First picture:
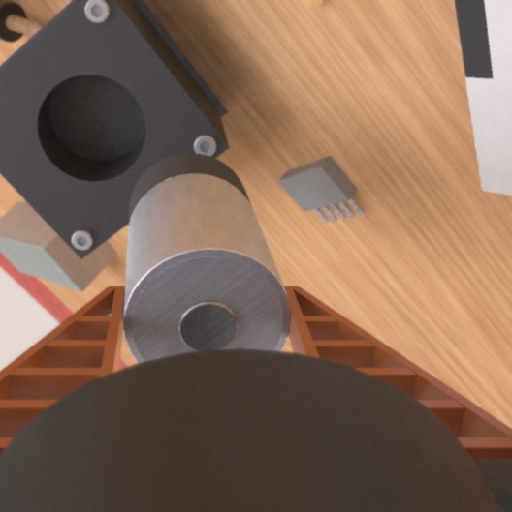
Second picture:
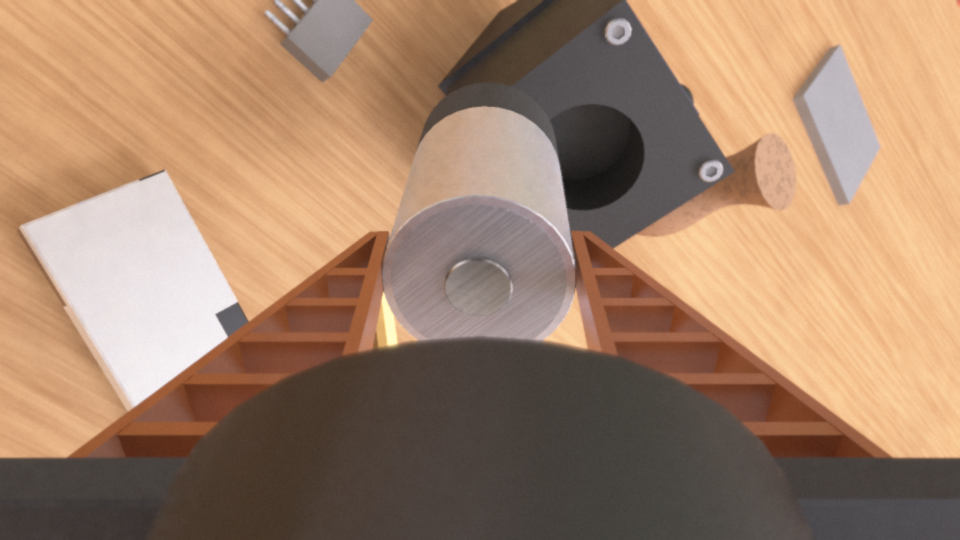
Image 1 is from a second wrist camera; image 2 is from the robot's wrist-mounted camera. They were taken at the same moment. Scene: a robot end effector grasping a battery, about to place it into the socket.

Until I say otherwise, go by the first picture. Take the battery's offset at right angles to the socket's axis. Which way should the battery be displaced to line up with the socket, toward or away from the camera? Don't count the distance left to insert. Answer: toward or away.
toward
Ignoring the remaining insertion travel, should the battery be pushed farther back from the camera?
No.
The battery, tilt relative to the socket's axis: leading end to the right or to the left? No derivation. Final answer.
left
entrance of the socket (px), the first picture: (91, 129)
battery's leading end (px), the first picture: (188, 209)
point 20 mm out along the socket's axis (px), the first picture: (83, 147)
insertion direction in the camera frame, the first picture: [0.00, -0.43, 0.90]
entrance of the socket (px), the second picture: (587, 159)
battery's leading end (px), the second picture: (488, 148)
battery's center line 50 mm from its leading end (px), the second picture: (480, 251)
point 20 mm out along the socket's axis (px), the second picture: (597, 189)
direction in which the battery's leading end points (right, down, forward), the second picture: [0.04, -0.53, 0.85]
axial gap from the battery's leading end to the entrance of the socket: 28.9 mm
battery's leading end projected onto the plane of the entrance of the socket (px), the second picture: (487, 109)
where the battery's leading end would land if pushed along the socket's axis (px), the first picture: (186, 176)
